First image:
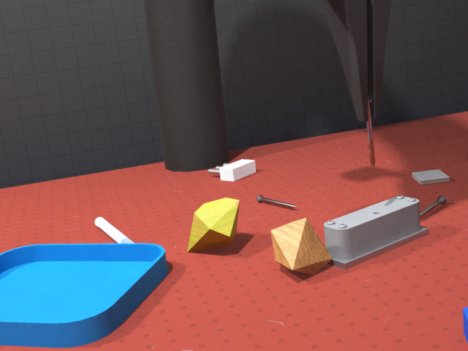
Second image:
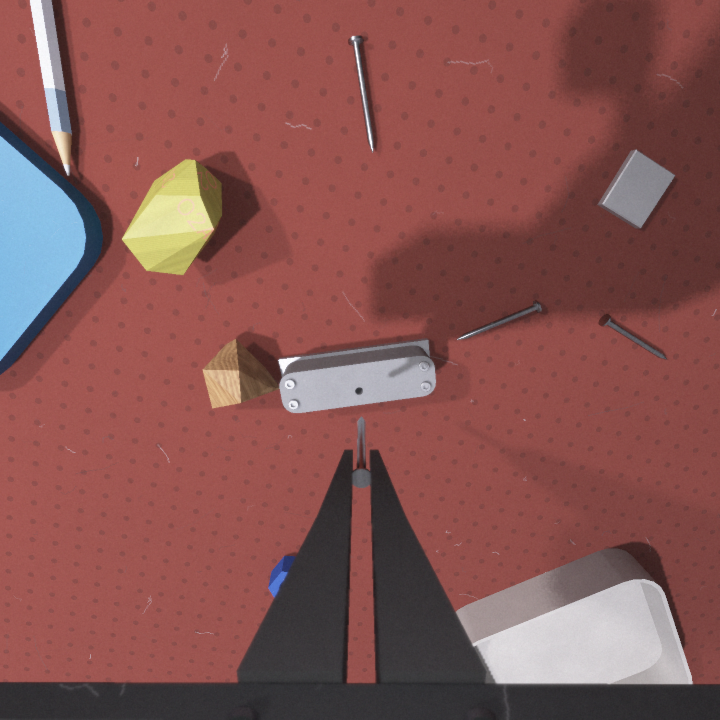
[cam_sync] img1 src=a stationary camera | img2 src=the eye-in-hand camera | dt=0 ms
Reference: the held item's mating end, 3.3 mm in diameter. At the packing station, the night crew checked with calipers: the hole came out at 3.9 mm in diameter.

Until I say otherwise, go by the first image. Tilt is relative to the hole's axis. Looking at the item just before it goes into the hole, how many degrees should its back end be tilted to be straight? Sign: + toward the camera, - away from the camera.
-3°
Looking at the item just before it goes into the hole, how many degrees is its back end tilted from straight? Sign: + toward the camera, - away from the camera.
+3°
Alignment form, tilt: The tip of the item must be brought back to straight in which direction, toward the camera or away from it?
The tip must be brought back 3° toward the camera.
